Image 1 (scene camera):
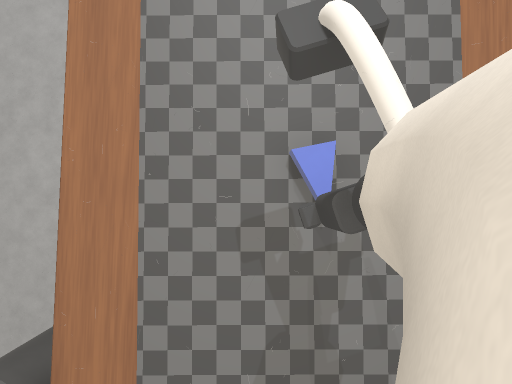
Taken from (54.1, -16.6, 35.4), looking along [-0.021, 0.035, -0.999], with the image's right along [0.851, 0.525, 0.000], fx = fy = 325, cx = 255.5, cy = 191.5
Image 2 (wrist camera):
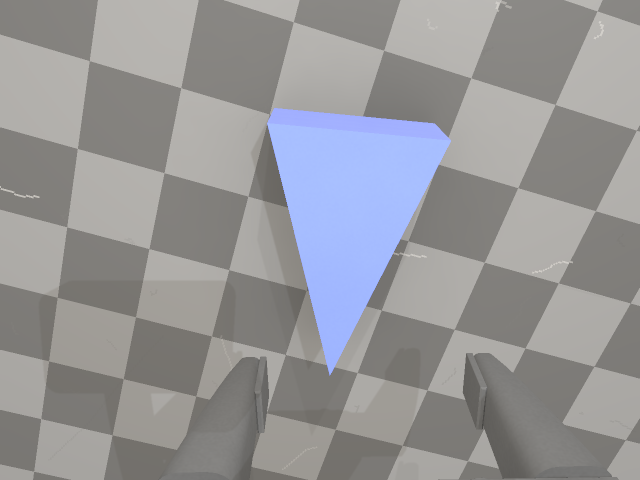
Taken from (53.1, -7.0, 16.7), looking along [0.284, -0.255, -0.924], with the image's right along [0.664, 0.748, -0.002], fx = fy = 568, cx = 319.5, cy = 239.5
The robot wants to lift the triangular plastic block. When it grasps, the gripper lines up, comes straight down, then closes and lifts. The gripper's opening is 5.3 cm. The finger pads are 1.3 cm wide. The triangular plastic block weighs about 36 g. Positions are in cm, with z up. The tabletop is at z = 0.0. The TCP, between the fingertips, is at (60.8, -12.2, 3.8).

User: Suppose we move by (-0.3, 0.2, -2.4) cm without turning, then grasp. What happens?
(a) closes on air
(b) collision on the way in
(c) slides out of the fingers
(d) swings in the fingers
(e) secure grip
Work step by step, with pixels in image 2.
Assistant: Open fingertips: (273, 318) and (446, 315)
Their height above the table: 1.5 cm
Way in: clear.
The fingers overlap it by 0.8 cm from their tips.
Width at the pads: 1.3 cm
Once gripped, the pads press on it about 15° from head-on.
Weight: about 36 g
Center of mass: (346, 209), 3.4 cm horizontally from the middle of where it's gripped
The pads can hold that.
Answer: e
